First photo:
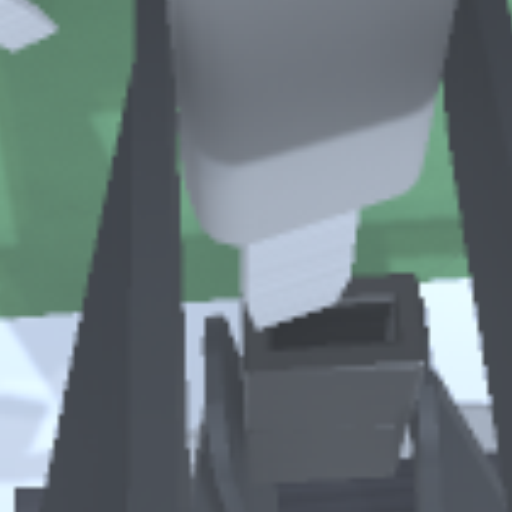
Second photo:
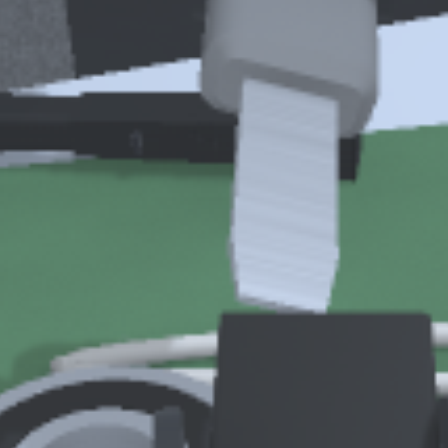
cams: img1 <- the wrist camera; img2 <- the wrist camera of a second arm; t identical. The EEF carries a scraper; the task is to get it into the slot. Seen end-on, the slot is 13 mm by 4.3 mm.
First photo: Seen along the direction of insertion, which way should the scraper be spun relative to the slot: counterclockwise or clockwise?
It should be spun clockwise.

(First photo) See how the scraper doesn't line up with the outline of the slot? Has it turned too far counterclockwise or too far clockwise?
counterclockwise

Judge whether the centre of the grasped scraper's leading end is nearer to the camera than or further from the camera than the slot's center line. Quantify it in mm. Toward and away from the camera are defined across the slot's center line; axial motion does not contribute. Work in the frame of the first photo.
Nearer, 1.2 mm

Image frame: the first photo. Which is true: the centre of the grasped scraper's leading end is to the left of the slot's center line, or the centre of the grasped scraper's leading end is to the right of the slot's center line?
Left

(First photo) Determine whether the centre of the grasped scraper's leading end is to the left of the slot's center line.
Yes
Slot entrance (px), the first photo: (332, 322)
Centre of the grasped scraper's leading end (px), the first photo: (294, 312)
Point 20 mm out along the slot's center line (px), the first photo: (340, 257)
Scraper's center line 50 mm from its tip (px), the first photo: (306, 108)
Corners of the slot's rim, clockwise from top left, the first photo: (269, 306), (392, 299), (396, 339), (271, 346)
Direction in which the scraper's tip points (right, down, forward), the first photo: [0.00, 0.46, 0.89]
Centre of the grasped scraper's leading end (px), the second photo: (281, 307)
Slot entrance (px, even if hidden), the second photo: (325, 353)
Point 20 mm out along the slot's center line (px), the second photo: (325, 221)
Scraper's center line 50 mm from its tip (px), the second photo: (291, 33)
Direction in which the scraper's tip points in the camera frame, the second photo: [-0.01, 0.71, -0.70]
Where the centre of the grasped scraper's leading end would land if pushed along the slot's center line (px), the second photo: (279, 348)
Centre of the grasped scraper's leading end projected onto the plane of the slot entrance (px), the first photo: (293, 330)
